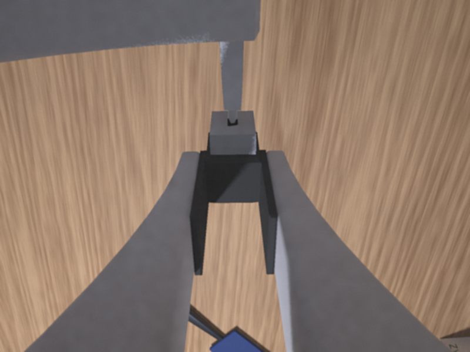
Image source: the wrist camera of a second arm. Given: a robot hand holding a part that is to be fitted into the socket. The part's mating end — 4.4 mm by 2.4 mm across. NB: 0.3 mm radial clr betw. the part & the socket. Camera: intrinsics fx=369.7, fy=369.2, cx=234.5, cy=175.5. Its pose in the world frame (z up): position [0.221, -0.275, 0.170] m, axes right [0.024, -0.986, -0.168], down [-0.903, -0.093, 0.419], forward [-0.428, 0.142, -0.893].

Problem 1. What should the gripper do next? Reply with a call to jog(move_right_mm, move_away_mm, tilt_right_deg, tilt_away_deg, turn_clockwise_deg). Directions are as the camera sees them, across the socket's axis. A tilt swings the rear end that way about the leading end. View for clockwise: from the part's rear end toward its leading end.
jog(0.0, 0.0, 0, 0, 0)
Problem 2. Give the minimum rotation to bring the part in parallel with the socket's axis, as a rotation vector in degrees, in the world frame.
[0, 0, 0]
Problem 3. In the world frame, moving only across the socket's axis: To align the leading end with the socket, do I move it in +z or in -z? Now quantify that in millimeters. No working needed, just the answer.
0.0 mm
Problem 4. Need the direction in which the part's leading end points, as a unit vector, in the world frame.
[-0.98, 0.00, -0.18]
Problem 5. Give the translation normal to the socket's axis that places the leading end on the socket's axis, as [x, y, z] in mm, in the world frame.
[0.0, 0.0, 0.0]
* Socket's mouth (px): [232, 122]
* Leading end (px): [232, 121]
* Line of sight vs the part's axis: 63 deg
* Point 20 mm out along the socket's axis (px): [231, 50]
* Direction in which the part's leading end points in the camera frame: [0.01, 0.81, 0.58]
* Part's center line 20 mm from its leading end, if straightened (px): [231, 49]
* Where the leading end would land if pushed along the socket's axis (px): [232, 122]
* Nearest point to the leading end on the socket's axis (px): [232, 121]
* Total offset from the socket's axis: 0.0 mm
